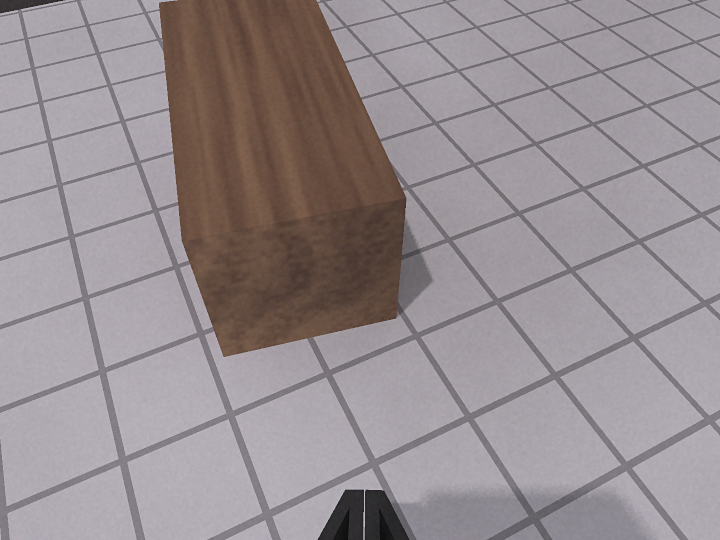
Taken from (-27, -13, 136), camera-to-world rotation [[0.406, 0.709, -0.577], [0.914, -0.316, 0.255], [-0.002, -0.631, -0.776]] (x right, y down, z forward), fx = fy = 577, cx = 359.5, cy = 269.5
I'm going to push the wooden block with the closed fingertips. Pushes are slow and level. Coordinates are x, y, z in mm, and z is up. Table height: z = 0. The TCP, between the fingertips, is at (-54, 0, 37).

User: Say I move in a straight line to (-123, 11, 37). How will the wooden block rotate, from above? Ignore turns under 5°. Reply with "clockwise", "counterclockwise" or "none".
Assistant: none

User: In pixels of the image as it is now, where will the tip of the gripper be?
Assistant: (288, 214)

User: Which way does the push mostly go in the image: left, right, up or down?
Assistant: up

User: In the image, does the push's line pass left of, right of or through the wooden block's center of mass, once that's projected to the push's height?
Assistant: Through it
